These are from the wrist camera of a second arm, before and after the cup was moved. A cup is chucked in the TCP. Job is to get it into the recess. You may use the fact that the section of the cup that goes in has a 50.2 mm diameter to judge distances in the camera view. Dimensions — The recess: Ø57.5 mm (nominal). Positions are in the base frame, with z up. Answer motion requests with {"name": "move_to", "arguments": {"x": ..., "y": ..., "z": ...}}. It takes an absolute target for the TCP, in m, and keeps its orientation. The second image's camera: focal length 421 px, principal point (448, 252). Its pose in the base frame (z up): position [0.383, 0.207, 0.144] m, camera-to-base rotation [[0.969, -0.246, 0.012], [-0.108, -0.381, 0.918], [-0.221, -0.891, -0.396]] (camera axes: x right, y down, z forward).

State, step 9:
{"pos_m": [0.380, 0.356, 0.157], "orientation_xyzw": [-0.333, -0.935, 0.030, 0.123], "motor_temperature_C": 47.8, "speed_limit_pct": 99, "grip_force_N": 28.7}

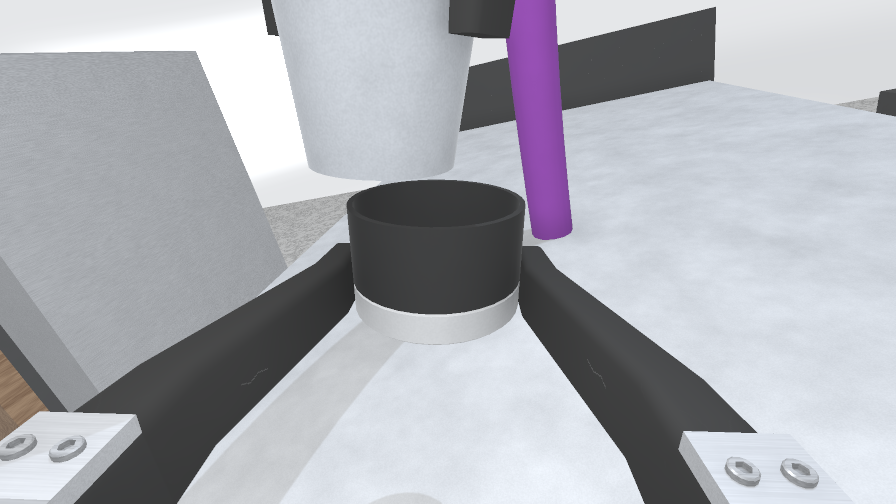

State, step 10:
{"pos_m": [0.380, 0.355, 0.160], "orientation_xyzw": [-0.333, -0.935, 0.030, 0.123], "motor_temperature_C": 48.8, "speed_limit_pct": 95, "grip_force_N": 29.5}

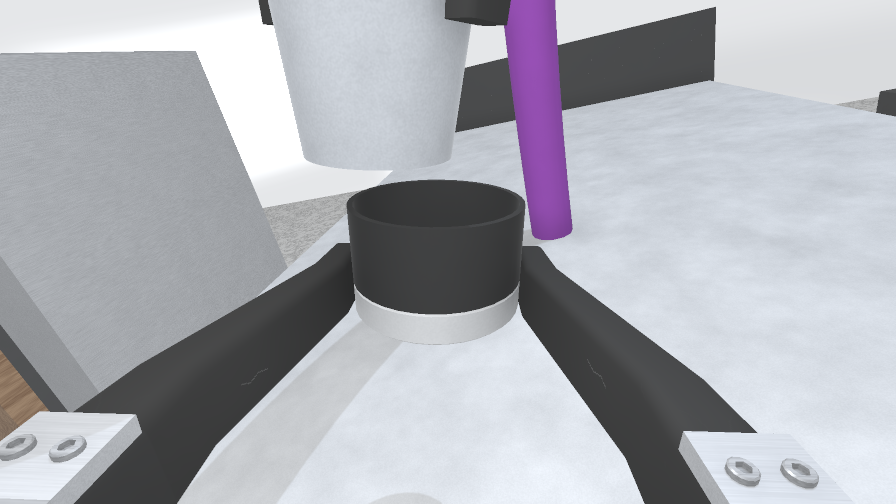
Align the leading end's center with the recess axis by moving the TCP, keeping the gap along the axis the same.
{"name": "move_to", "arguments": {"x": 0.399, "y": 0.347, "z": 0.156}}
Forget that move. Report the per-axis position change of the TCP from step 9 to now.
[0.000, -0.001, 0.003]
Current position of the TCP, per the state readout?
[0.380, 0.355, 0.160]
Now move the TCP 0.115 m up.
{"name": "move_to", "arguments": {"x": 0.380, "y": 0.355, "z": 0.275}}
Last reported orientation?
[-0.333, -0.935, 0.030, 0.123]
